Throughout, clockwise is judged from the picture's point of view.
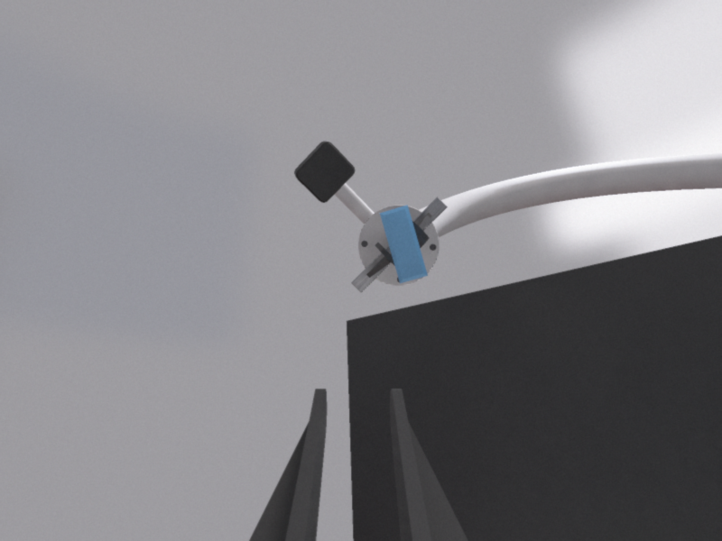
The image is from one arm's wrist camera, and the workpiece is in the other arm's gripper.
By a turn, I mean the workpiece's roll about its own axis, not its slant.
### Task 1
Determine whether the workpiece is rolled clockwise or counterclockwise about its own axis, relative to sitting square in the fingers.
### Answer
clockwise
